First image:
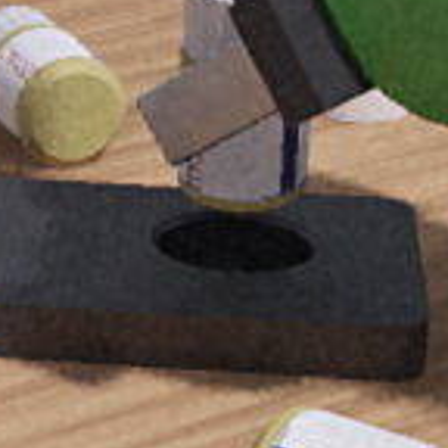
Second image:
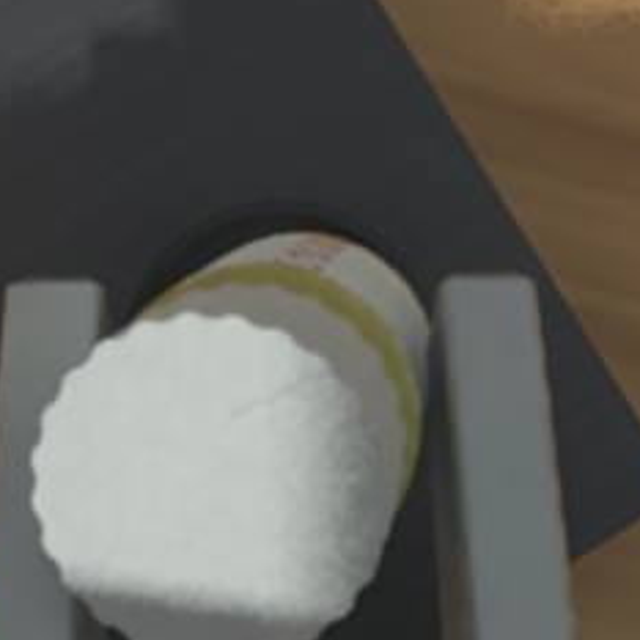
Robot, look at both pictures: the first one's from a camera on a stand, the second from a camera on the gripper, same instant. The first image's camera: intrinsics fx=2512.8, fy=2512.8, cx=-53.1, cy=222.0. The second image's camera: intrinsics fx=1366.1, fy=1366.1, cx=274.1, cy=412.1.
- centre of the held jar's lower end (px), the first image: (241, 187)
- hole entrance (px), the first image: (234, 240)
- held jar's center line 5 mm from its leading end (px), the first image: (242, 161)
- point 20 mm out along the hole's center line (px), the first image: (241, 122)
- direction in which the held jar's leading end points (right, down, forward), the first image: [0.03, 0.85, 0.53]
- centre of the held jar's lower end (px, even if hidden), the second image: (307, 359)
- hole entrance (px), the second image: (280, 357)
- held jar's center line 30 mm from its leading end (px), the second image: (236, 455)
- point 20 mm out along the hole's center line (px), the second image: (282, 386)
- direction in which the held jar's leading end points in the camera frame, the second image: [0.16, -0.23, 0.96]
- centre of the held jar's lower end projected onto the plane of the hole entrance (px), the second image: (304, 349)
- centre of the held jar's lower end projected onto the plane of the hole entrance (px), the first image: (238, 235)
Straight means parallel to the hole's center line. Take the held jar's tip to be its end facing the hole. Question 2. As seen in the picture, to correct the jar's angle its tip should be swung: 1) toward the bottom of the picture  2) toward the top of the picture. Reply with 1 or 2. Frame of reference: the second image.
1
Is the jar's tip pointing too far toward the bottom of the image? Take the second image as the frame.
No
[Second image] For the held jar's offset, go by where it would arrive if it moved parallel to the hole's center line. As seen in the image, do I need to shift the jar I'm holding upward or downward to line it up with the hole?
downward
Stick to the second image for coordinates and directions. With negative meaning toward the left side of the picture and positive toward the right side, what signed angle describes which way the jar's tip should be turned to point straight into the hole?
-9.6°
